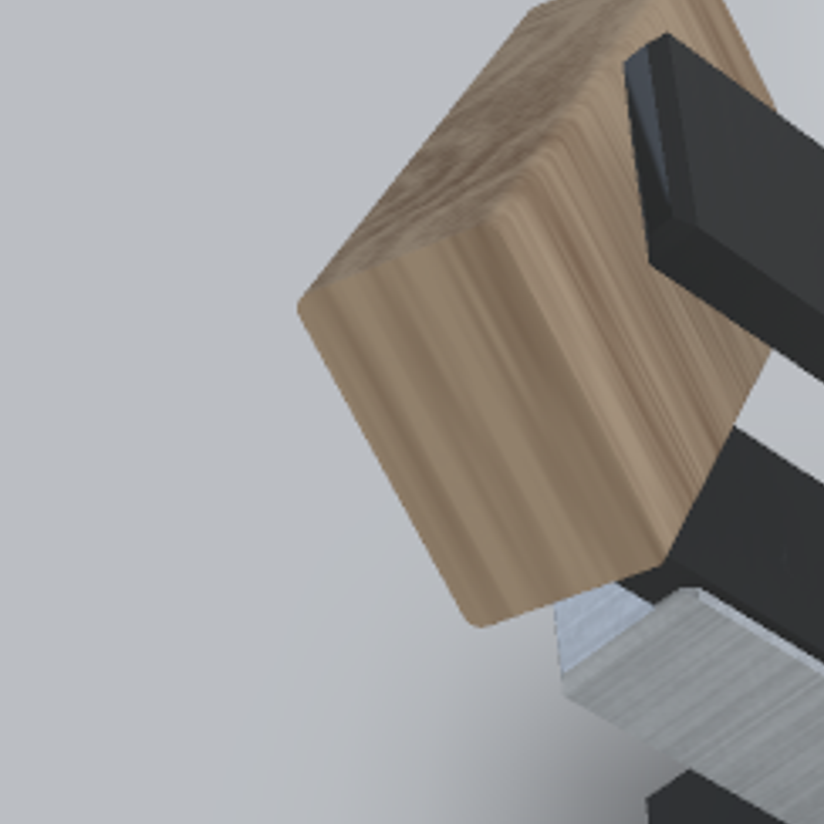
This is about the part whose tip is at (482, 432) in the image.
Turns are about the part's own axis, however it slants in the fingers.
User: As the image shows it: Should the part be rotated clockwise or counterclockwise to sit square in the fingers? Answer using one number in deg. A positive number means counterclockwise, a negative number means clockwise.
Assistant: +15
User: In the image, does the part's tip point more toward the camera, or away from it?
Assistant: toward
